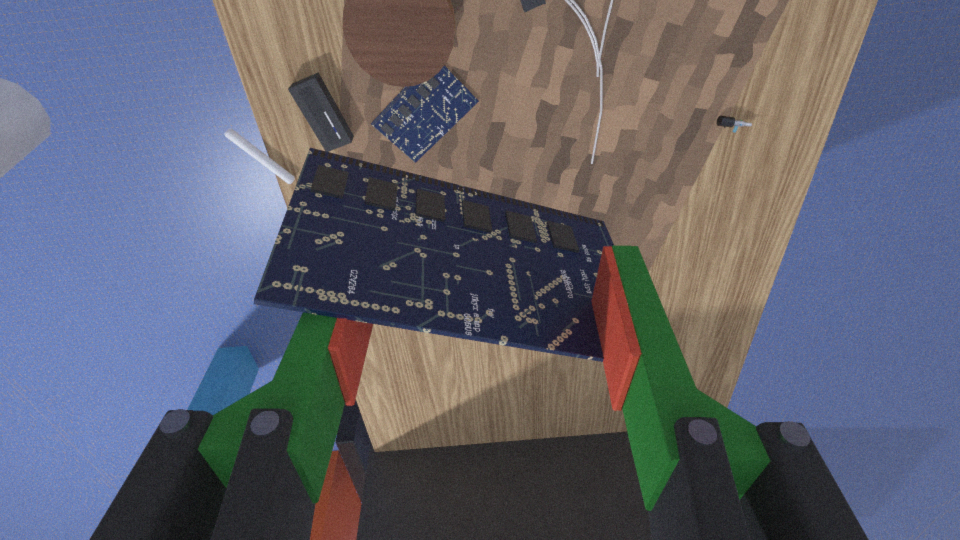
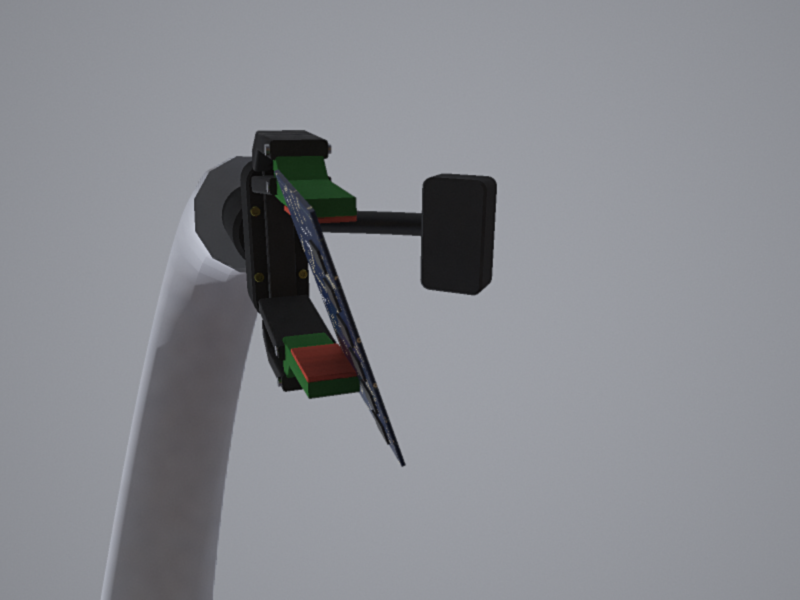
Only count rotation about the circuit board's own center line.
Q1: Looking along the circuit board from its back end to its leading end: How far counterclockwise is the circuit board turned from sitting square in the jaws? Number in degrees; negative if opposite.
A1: -18.6
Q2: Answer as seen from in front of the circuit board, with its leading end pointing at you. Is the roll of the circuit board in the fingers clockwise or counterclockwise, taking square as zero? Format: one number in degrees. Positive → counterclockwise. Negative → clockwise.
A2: 18.6
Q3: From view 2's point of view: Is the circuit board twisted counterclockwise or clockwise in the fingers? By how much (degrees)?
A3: counterclockwise, 18.6°
